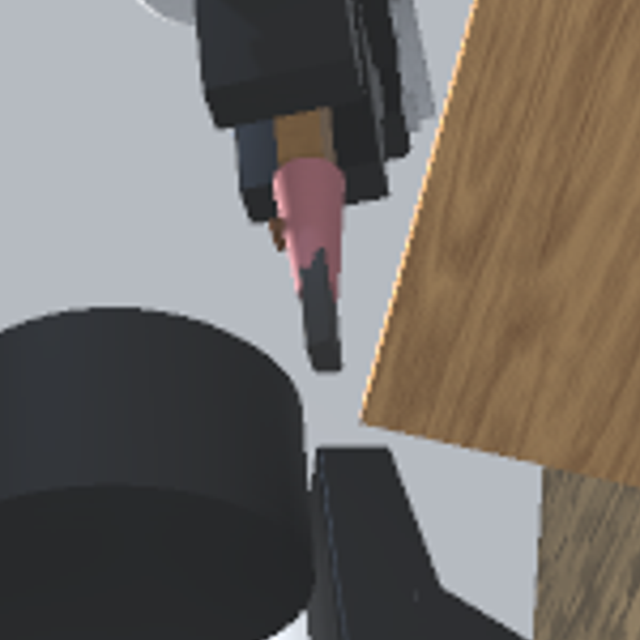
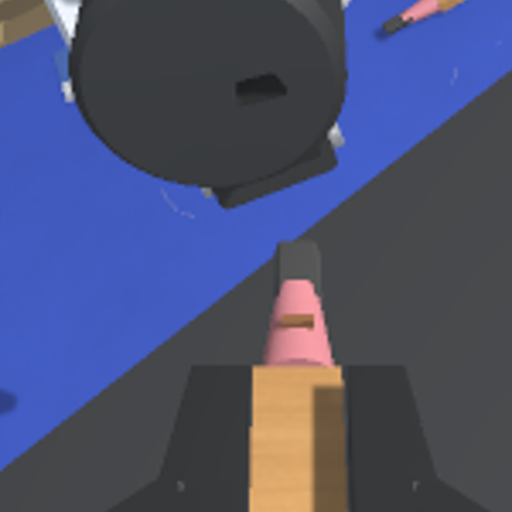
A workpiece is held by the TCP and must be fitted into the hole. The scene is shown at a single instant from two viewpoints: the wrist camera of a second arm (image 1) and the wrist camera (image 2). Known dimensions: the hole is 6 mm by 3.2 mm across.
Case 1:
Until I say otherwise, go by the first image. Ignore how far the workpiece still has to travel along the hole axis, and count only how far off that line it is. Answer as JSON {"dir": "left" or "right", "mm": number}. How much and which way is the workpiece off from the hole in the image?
{"dir": "right", "mm": 15.9}
